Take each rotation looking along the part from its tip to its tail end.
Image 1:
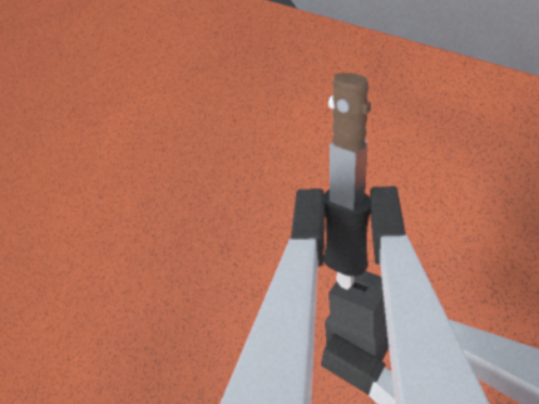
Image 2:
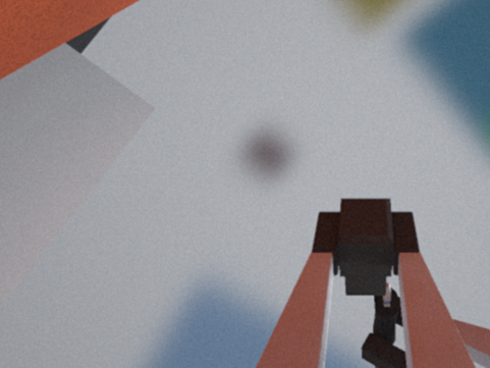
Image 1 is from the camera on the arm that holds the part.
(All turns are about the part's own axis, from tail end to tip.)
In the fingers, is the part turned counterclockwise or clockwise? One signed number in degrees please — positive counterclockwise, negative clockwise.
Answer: 31
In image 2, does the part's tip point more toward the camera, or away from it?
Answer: Toward
